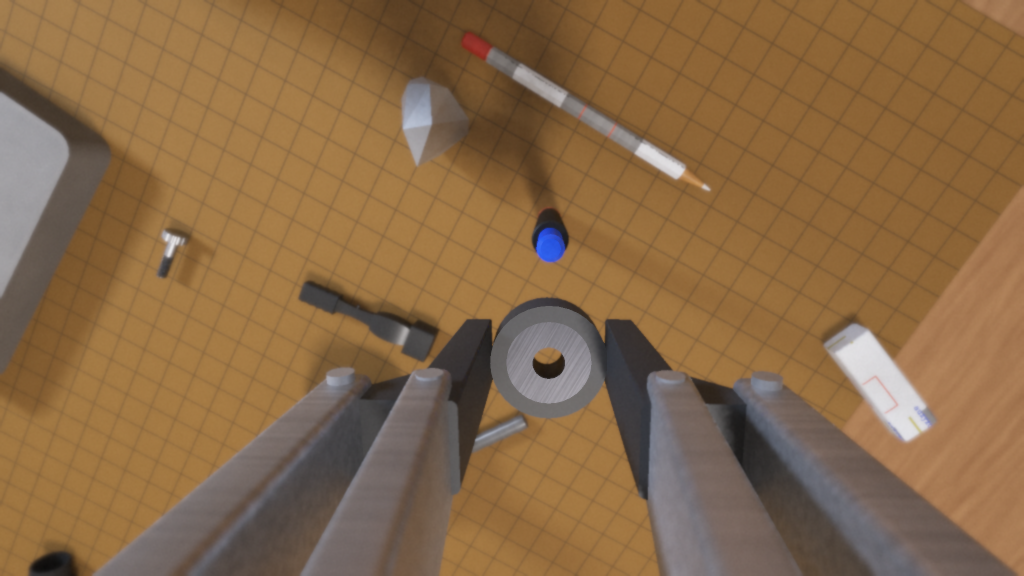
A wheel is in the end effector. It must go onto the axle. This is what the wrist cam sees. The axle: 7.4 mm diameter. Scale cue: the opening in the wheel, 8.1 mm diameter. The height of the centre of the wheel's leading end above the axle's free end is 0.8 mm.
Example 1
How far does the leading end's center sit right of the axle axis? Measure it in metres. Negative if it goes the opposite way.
-0.001
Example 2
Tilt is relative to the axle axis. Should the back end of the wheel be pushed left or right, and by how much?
Left, 2°
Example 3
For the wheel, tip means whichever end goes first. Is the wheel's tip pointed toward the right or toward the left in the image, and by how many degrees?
Toward the left, 2°
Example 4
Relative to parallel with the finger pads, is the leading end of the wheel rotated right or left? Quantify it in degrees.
left, 2°
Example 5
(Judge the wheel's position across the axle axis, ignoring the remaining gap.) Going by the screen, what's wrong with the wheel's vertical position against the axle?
It's low
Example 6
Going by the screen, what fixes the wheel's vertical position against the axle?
Bring it higher
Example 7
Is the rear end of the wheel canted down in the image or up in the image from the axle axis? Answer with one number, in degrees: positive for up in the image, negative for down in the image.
1
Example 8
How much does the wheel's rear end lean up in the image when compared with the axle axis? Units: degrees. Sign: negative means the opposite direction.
1
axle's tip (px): (550, 248)
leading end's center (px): (546, 349)
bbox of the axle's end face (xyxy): [540, 238, 560, 258]
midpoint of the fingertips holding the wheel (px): (548, 350)
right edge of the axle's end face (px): (560, 248)
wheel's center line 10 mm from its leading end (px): (548, 361)
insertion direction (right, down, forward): [0.06, -0.19, 0.98]
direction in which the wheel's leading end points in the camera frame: [0.02, -0.17, 0.99]
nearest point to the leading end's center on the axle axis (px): (550, 249)
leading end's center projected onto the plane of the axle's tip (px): (546, 348)
